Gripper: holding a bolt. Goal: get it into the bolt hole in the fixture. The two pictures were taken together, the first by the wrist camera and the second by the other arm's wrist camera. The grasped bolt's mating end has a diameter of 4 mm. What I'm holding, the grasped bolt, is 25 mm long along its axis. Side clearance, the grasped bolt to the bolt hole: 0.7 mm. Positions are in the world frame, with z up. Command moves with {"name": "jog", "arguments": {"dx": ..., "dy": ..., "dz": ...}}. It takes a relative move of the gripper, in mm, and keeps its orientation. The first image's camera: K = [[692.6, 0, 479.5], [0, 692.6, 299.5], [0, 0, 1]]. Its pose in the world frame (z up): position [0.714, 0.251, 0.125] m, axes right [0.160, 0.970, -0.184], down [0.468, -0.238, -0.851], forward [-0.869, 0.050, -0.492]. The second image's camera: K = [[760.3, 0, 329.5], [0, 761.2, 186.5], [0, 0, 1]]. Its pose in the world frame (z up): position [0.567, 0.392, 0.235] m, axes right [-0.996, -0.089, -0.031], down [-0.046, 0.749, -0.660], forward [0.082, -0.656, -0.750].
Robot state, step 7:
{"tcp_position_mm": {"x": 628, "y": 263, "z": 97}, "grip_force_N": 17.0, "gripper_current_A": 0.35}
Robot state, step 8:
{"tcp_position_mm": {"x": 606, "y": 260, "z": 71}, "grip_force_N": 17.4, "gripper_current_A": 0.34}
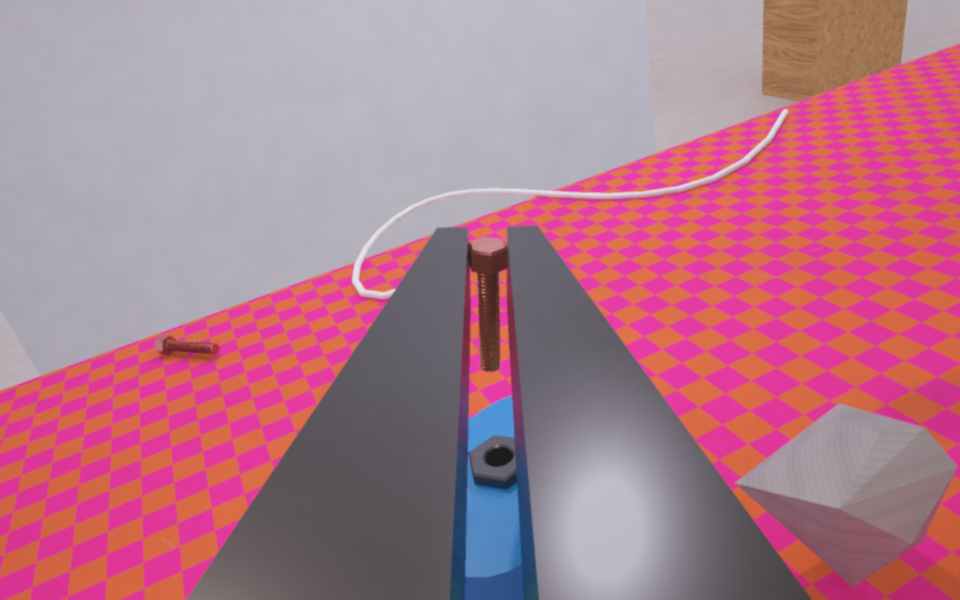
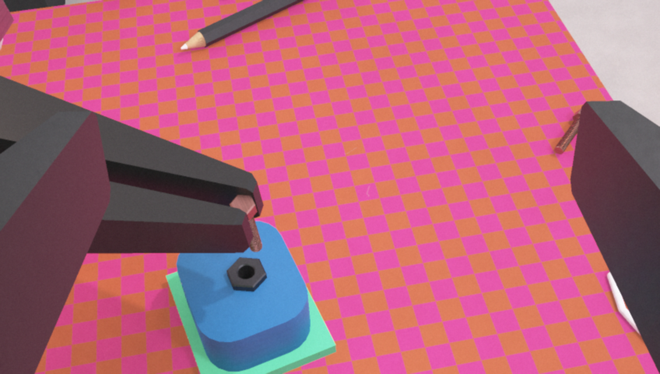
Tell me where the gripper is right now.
{"x": 606, "y": 260, "z": 71}
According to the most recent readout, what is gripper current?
0.34 A
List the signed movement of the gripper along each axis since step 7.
{"x": -22, "y": -3, "z": -26}
